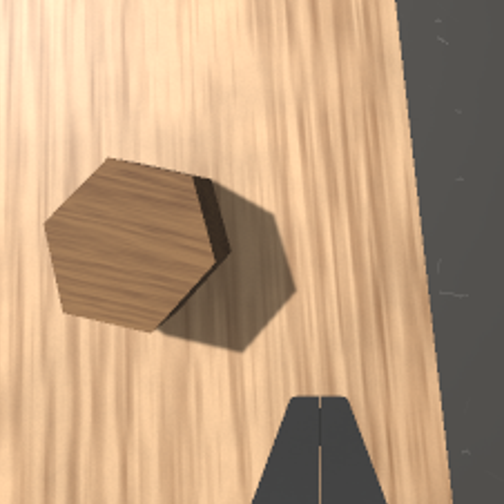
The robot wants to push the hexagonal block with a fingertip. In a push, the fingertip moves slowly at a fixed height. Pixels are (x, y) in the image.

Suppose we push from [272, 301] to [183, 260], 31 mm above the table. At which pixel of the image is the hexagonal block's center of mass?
[145, 238]

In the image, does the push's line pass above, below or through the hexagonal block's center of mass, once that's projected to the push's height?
Through it

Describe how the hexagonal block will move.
It slides along with almost no turn.
